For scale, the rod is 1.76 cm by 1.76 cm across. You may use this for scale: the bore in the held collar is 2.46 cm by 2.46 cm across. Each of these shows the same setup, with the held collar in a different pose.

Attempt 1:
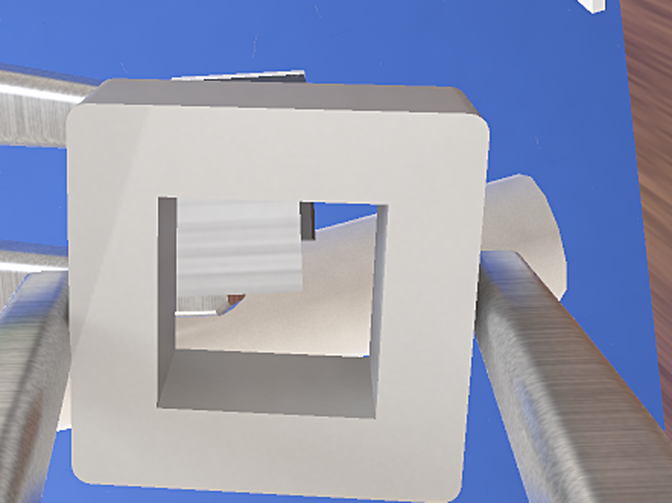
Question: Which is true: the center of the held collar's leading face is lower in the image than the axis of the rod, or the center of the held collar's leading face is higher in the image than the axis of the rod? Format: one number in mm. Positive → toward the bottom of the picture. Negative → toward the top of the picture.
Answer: -1
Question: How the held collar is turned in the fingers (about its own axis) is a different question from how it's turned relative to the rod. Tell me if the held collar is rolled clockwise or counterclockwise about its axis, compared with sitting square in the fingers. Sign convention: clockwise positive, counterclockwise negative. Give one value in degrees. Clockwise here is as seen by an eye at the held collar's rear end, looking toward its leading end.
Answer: 4
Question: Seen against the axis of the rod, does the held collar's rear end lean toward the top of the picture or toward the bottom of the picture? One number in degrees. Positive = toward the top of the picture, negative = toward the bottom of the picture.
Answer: 0
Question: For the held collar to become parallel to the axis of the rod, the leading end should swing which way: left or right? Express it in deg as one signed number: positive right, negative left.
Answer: -3
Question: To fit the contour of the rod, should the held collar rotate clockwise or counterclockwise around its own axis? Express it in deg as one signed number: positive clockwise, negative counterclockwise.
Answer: -4
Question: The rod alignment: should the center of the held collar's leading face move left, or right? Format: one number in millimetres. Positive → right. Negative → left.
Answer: -5
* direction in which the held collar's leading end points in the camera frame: [0.10, -0.28, 0.95]

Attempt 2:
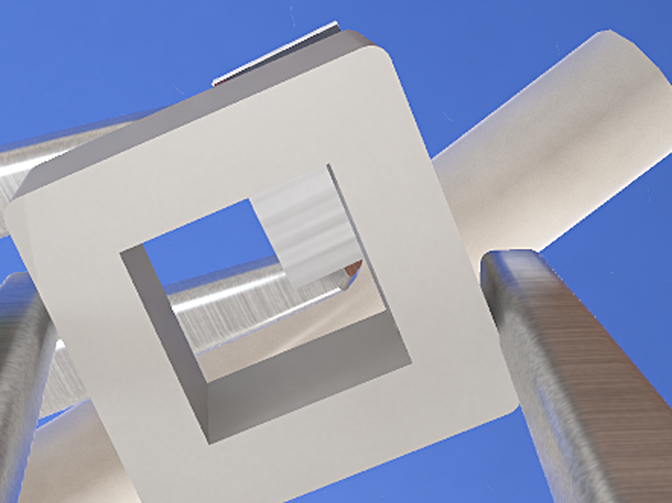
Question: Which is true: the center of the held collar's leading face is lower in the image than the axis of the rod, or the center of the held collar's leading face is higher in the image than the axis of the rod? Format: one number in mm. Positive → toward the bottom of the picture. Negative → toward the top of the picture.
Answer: 5
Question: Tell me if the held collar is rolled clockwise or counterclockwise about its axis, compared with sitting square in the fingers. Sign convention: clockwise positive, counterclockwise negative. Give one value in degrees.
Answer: -20
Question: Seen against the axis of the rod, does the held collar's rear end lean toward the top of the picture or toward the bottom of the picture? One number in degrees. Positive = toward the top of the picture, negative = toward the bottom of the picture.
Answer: 1
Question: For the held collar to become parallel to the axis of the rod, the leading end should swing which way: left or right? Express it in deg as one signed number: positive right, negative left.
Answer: 2
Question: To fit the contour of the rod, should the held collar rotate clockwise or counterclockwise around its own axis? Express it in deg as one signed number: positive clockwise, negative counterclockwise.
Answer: -3
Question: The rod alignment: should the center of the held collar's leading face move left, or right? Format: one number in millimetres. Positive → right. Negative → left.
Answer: 9
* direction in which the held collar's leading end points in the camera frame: [0.01, -0.27, 0.96]

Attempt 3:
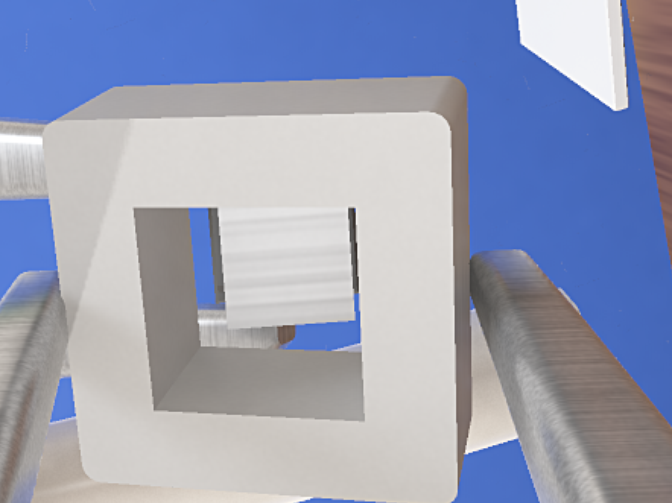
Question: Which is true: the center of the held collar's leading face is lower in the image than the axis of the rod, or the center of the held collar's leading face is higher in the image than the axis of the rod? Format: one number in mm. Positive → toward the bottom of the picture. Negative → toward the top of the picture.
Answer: -3
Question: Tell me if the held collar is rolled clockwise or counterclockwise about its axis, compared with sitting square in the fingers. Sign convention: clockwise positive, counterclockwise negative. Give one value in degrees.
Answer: -1
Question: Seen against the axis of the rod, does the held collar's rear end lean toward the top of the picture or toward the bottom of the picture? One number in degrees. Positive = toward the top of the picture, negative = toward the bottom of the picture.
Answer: -11
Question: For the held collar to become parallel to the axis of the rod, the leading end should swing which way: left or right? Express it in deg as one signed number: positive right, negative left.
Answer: -13
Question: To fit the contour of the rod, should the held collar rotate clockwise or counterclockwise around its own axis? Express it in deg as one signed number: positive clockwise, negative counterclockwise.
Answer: -2
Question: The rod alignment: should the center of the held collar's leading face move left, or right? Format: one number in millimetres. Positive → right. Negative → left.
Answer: 0
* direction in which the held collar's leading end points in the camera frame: [0.29, -0.32, 0.90]

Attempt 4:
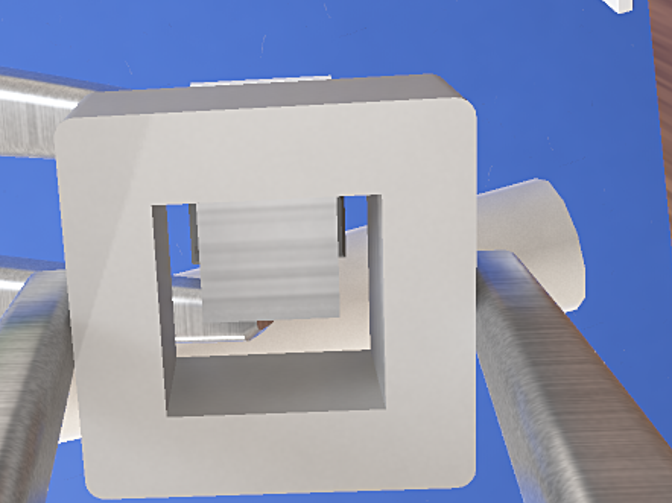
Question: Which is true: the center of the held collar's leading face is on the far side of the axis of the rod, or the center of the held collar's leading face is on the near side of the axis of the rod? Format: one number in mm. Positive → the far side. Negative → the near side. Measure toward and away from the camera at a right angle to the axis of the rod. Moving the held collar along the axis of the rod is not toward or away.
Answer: 0
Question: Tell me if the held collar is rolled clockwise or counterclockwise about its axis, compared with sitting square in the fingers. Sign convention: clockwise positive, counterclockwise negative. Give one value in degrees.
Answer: 0
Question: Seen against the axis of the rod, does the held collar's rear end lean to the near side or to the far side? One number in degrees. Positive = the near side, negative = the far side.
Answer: 0
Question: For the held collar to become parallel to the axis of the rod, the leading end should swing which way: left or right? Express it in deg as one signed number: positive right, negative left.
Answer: 0
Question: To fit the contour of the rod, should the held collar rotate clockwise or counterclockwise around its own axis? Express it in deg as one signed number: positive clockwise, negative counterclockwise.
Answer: 0
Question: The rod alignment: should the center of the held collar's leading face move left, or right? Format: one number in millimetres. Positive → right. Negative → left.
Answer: 0
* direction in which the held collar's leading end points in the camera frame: [0.05, -0.27, 0.96]

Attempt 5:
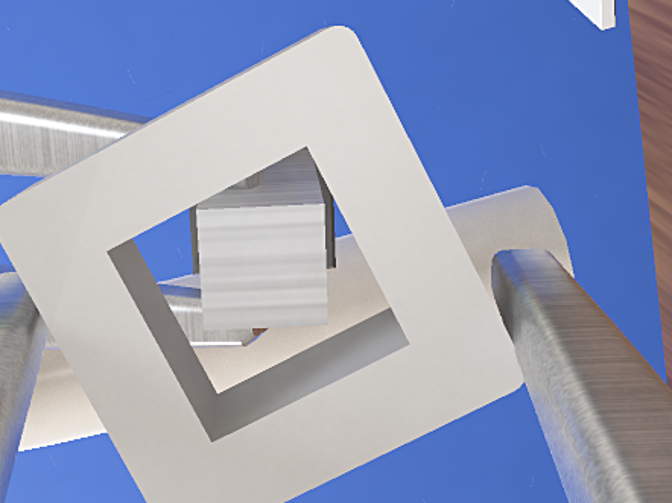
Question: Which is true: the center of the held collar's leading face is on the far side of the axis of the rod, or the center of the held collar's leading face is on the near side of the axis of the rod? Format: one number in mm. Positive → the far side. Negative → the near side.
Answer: -5
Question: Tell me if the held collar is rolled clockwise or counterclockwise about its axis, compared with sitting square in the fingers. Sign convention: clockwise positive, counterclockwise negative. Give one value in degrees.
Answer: -25
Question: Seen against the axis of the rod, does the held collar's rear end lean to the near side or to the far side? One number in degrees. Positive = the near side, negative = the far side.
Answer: 6
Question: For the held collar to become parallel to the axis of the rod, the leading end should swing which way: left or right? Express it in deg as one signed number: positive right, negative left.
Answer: 0
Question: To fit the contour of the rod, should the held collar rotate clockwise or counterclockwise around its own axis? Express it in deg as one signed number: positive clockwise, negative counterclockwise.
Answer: 25
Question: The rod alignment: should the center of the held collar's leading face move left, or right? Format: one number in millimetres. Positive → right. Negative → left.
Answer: 1
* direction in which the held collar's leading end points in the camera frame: [0.06, -0.18, 0.98]

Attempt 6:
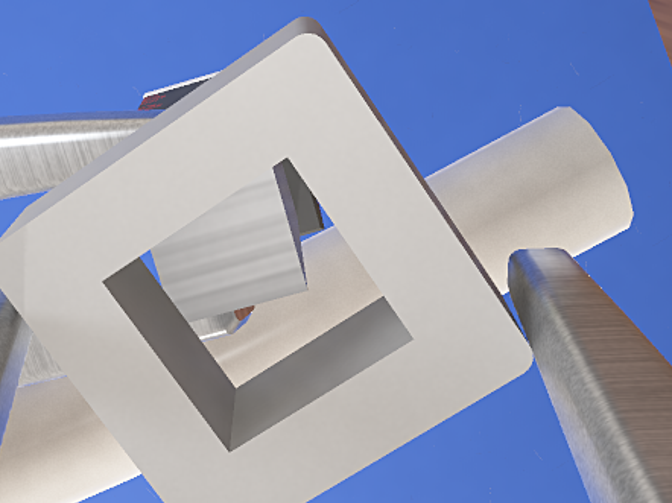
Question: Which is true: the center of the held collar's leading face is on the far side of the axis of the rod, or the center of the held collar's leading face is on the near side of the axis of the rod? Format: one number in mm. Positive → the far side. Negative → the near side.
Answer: 2
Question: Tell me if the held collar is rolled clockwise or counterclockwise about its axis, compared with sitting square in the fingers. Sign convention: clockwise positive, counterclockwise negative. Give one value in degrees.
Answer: -32
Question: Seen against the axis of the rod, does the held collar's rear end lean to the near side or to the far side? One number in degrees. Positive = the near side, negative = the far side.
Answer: 0
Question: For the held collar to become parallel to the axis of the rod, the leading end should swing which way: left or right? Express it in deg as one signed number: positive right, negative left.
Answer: -1
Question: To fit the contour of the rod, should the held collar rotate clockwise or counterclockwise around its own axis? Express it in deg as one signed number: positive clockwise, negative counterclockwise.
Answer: 19
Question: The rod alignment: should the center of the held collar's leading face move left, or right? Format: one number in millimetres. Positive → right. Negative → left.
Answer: -5
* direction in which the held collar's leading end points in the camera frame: [0.08, -0.28, 0.96]

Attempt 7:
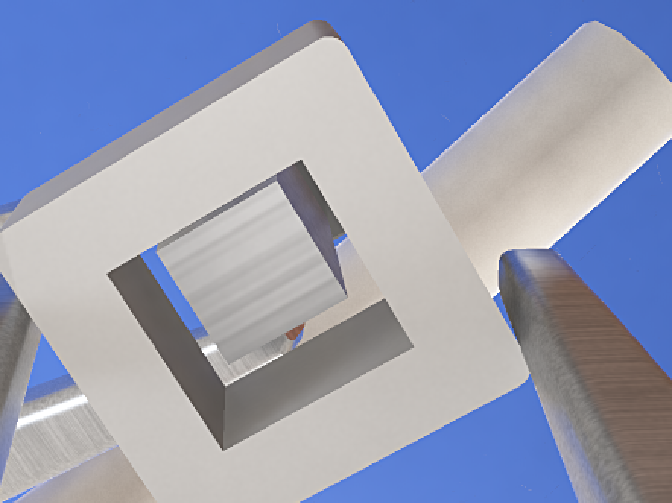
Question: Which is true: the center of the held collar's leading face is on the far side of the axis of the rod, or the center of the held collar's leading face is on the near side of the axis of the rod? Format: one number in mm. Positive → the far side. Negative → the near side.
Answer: -2
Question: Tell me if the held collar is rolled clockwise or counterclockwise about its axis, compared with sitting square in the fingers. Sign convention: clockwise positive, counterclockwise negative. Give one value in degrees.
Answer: -28
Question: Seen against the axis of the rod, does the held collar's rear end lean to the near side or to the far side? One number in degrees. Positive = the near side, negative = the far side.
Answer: 0
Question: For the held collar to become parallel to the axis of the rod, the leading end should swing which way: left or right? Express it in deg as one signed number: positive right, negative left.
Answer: 0
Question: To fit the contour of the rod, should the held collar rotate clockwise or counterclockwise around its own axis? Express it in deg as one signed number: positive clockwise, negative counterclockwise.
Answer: 0
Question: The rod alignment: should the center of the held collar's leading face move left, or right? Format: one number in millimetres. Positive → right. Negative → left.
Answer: -1
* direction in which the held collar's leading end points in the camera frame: [0.05, -0.28, 0.96]

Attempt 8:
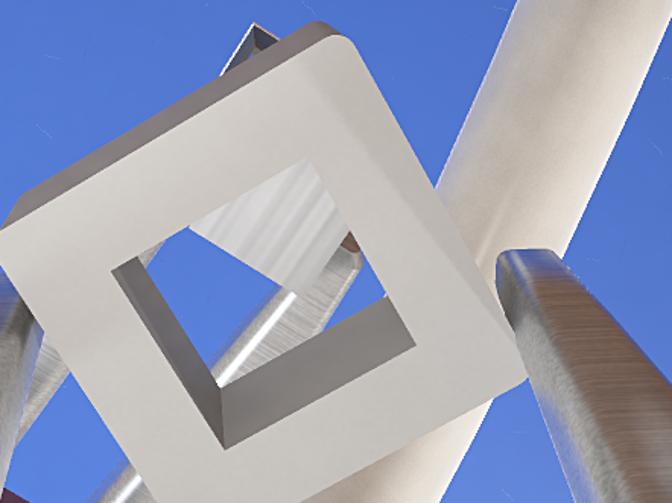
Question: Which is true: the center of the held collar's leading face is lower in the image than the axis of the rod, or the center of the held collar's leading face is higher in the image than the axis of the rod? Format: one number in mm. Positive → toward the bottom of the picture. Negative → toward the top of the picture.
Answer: 5
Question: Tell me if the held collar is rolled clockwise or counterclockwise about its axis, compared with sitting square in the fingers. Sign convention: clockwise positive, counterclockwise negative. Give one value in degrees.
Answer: -27
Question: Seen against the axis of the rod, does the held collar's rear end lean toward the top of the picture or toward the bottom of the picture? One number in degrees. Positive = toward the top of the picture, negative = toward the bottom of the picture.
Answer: 1
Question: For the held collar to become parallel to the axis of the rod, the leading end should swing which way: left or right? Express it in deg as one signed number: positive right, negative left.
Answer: 3
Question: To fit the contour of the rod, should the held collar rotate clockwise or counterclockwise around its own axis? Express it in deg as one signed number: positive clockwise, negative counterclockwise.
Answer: -27
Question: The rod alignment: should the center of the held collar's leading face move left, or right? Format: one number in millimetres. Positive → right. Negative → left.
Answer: 3
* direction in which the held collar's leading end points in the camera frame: [0.01, -0.26, 0.96]
